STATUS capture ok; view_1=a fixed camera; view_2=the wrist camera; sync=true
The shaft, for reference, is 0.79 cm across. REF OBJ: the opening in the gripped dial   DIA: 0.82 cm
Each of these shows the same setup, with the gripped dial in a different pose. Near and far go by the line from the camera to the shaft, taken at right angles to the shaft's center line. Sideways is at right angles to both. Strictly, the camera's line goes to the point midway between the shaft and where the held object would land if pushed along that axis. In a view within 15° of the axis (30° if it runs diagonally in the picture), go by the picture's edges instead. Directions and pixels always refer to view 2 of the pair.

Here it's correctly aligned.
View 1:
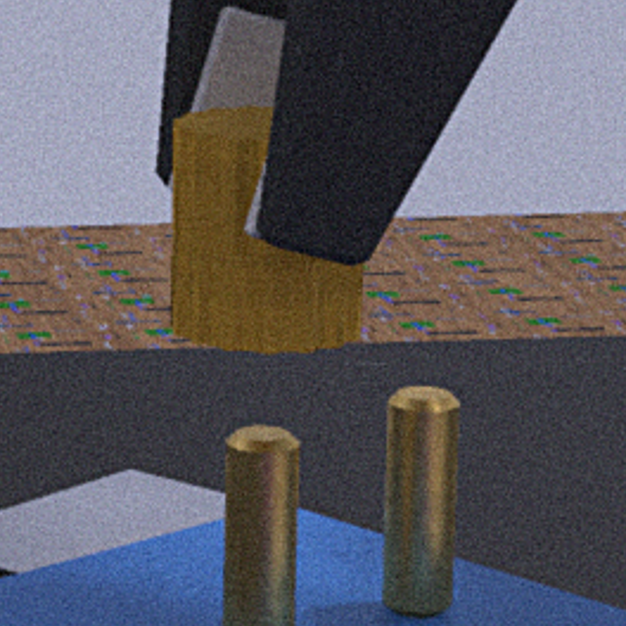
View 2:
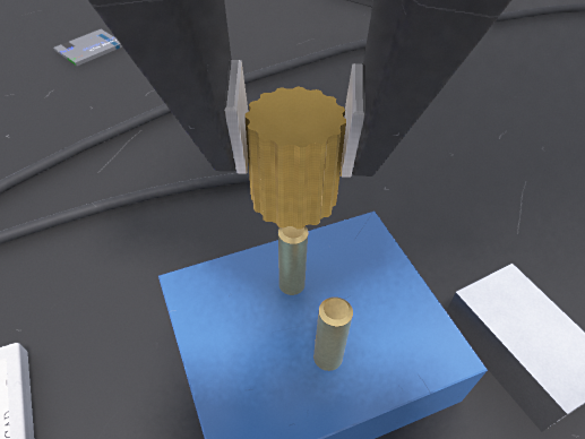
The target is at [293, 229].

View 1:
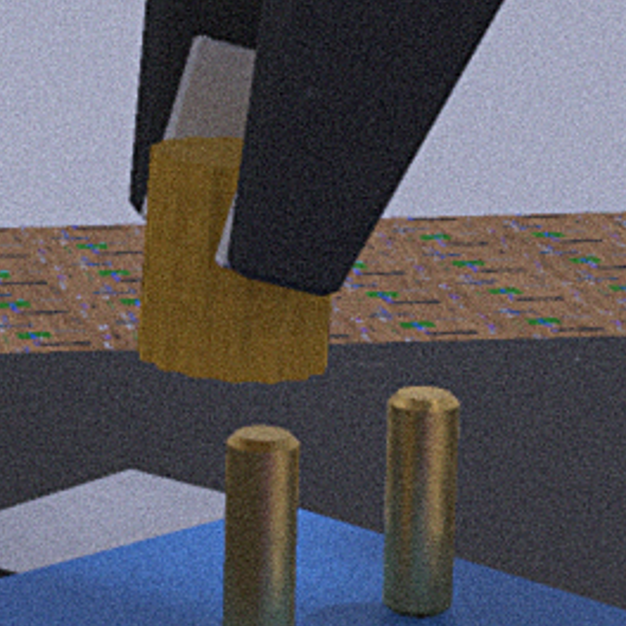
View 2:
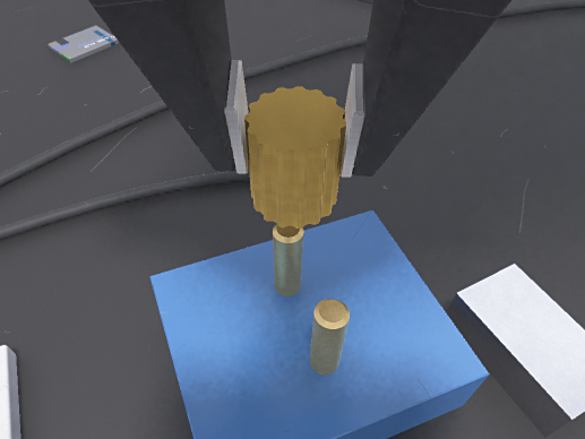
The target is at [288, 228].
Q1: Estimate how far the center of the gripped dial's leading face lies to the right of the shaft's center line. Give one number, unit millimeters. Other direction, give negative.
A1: 1
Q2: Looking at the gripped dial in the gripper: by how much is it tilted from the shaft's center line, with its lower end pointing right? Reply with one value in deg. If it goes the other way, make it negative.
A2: 0.1
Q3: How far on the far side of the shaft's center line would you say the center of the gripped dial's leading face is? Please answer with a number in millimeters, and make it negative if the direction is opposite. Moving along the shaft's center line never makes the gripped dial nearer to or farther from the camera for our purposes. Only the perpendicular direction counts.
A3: 3
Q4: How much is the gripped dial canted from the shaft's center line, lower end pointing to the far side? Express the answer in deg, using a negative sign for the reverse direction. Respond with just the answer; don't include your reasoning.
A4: 3.2
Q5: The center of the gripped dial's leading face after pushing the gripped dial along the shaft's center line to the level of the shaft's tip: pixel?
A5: [293, 219]
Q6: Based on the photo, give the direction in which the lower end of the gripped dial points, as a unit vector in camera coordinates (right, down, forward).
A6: [0.00, 0.56, 0.83]

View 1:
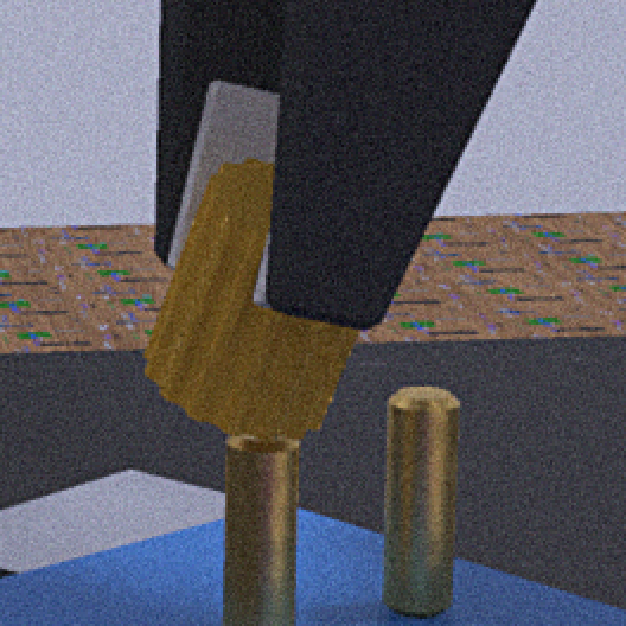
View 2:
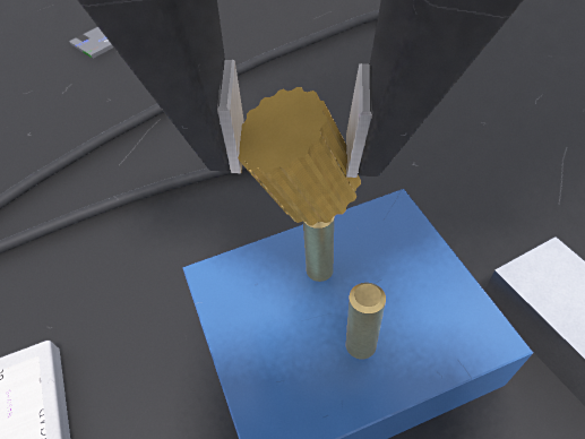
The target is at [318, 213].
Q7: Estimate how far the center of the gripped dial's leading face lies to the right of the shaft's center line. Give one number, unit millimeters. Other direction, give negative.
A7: 1
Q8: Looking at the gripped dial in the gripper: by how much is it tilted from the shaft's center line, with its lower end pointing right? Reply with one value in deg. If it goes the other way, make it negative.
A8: 20.5
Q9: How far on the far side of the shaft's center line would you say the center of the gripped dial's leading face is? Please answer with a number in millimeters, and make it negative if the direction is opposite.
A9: 3
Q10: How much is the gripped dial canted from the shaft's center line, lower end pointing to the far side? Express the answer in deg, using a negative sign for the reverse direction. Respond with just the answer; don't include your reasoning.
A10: 10.8
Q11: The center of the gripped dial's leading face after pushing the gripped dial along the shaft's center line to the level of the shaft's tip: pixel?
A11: [320, 203]
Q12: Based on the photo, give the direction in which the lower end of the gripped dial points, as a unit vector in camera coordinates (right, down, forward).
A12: [0.42, 0.38, 0.83]

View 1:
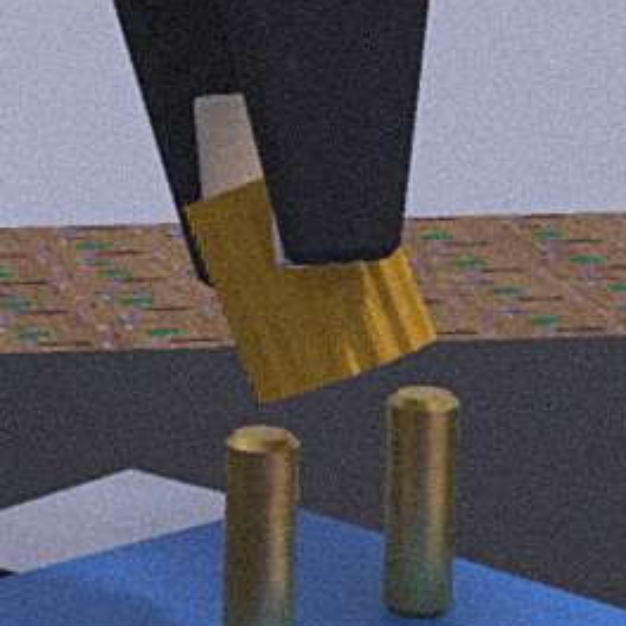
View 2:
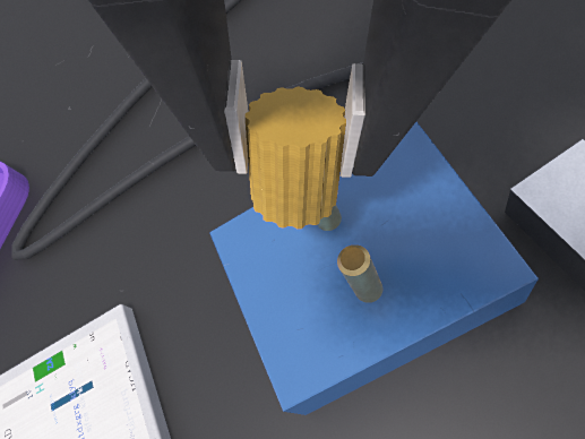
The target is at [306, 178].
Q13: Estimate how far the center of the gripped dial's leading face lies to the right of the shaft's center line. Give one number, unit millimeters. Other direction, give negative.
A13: -5
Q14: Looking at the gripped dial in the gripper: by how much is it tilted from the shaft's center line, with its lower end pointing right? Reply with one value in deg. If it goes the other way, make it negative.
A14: -23.4
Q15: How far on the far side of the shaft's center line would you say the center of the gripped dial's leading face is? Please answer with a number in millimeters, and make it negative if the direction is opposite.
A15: -7
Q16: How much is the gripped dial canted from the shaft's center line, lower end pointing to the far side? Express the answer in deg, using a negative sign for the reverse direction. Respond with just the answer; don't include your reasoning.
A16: -8.1
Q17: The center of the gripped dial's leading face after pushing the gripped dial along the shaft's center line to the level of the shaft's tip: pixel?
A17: [301, 210]
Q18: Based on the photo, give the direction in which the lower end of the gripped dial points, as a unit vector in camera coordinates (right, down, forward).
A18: [-0.01, 0.60, 0.80]

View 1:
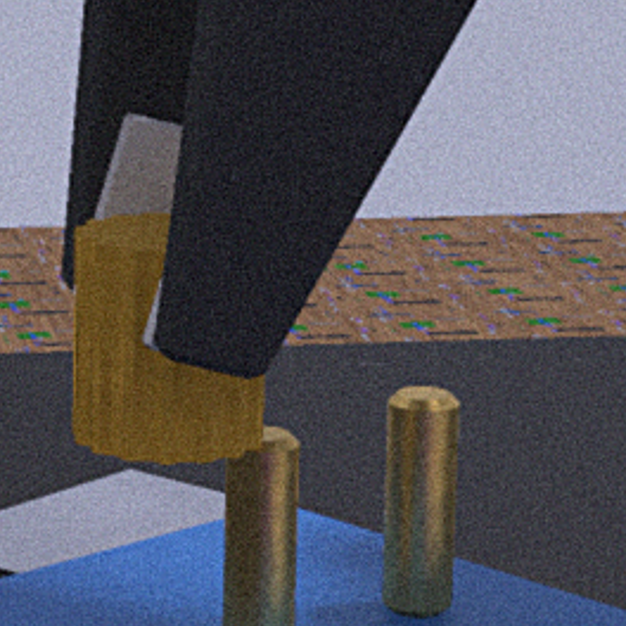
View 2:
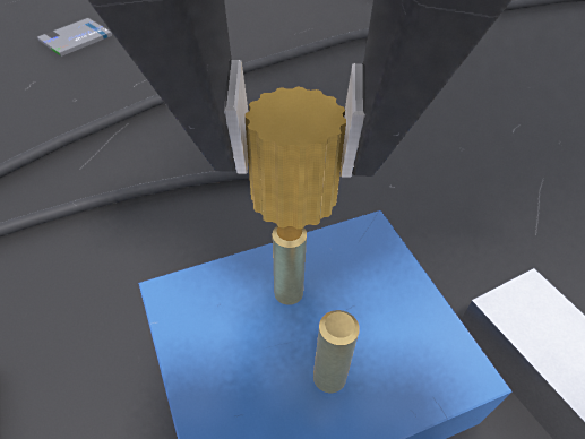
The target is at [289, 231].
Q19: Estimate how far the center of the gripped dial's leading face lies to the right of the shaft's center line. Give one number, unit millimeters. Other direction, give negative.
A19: 1
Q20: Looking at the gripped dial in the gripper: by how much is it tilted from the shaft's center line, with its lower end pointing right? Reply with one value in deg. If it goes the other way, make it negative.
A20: 0.0
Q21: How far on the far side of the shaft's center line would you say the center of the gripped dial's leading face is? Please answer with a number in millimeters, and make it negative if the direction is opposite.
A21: 11
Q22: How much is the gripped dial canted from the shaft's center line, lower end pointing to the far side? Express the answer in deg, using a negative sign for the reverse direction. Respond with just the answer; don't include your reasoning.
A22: 0.0
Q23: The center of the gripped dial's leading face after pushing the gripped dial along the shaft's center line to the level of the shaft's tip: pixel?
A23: [293, 197]
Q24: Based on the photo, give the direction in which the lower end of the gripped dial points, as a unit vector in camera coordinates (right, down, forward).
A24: [-0.01, 0.60, 0.80]

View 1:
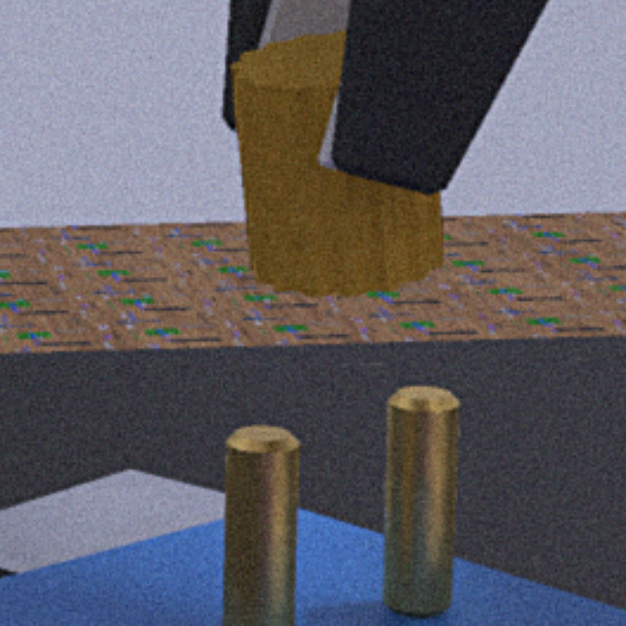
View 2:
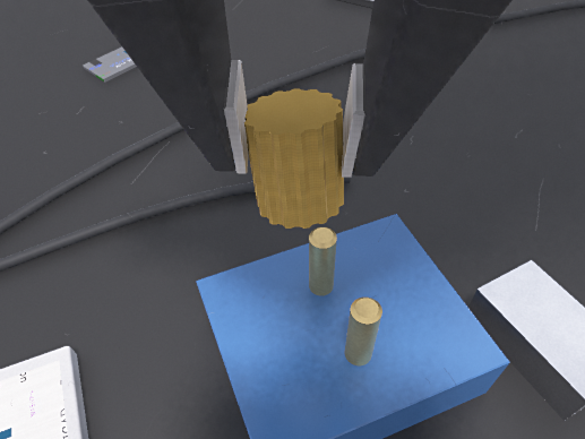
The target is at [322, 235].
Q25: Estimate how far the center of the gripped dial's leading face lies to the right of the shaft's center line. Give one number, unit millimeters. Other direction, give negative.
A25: -6
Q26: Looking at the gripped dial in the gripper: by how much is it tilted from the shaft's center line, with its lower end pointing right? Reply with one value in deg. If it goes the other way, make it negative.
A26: 3.9
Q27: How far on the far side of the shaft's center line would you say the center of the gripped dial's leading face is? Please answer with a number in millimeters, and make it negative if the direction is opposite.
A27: -7
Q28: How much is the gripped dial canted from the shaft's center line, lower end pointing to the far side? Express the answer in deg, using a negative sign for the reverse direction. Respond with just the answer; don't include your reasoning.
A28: -8.7
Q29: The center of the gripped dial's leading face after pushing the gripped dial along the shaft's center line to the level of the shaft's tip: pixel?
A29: [301, 253]
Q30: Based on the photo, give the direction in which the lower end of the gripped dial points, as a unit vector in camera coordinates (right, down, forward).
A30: [0.10, 0.72, 0.69]
